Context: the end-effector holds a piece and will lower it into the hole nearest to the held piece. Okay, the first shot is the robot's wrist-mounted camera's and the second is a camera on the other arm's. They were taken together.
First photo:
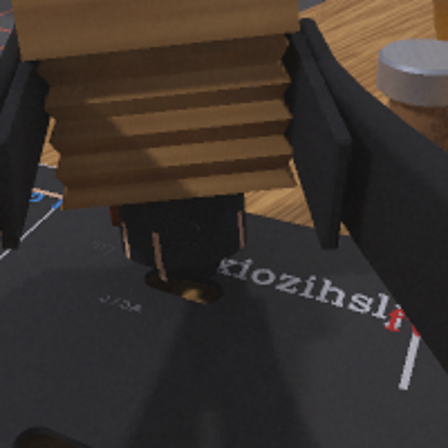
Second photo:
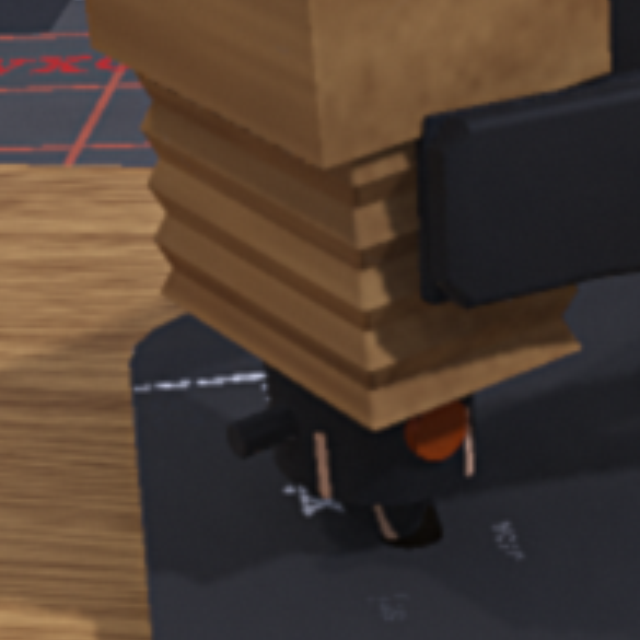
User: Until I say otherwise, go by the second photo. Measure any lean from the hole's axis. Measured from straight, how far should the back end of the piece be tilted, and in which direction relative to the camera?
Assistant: 5°, away from the camera
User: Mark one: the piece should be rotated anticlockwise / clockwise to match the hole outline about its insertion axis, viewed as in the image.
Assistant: clockwise
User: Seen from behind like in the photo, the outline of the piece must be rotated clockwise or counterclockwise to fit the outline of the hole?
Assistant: clockwise
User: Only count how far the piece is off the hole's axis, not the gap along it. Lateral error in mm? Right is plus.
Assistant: -2.9 mm
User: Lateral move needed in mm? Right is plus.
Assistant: 2.9 mm
